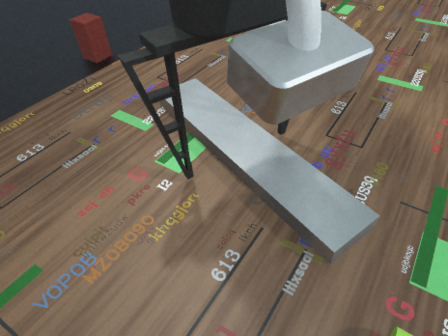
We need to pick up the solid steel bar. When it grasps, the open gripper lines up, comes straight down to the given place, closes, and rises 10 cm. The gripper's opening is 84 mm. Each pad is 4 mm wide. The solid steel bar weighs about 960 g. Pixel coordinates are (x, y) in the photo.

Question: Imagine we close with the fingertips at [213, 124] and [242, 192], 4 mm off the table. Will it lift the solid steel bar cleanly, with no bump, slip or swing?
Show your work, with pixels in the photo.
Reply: Way in: a finger hits the solid steel bar at [210, 115].
Answer: No
